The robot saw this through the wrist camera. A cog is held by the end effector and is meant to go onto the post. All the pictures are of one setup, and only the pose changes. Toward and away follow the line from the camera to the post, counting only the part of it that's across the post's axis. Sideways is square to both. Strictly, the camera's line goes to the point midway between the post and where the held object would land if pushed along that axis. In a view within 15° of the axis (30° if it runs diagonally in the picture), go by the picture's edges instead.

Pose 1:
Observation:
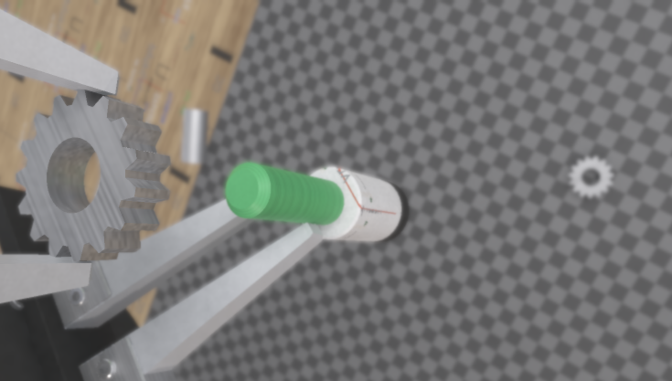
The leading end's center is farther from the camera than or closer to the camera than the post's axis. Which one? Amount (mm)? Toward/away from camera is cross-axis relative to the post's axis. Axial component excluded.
Farther, 8 mm

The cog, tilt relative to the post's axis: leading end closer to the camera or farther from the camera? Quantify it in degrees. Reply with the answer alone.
Farther, 2 deg

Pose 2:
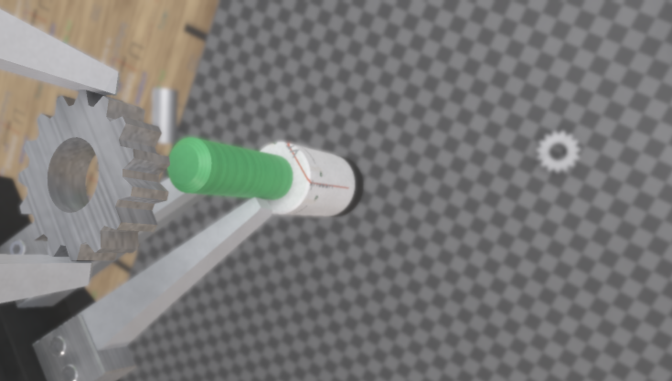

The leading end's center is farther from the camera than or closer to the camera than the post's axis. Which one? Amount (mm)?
Closer, 3 mm

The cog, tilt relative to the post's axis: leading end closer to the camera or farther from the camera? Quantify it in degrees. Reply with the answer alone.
Closer, 3 deg

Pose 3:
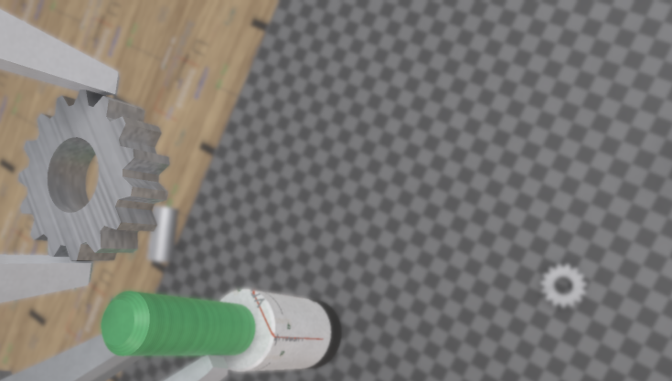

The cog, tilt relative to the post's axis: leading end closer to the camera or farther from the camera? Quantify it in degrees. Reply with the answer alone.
0 deg

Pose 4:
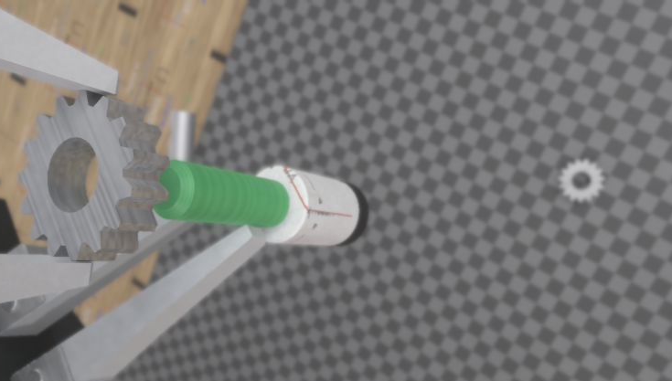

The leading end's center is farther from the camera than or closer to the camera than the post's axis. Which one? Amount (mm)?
0 mm

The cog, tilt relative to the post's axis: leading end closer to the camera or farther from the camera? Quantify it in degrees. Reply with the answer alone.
0 deg

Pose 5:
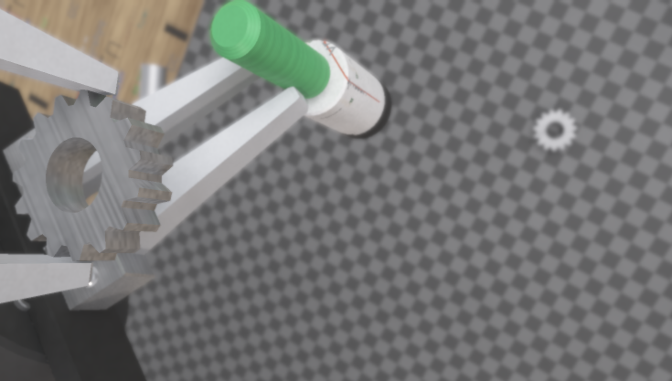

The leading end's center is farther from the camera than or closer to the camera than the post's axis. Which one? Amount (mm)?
0 mm

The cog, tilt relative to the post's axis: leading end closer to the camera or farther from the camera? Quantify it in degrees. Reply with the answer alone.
0 deg
